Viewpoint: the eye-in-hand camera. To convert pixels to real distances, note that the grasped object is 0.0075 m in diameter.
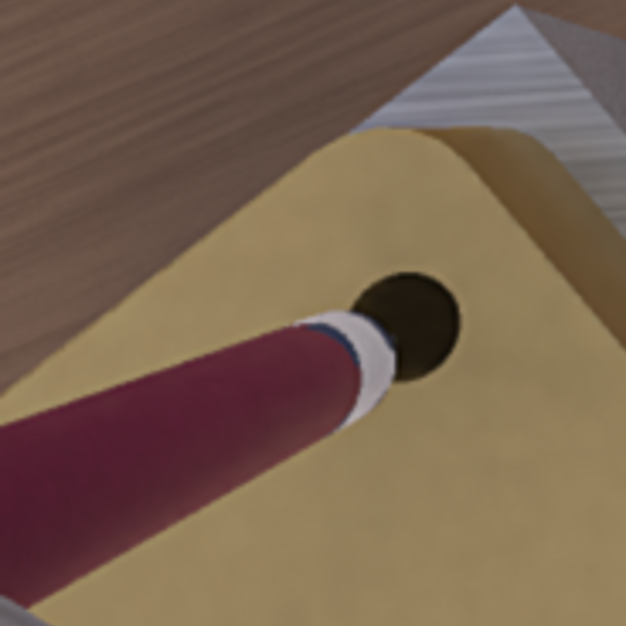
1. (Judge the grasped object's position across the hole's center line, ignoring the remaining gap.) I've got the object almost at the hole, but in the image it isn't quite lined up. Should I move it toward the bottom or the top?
top
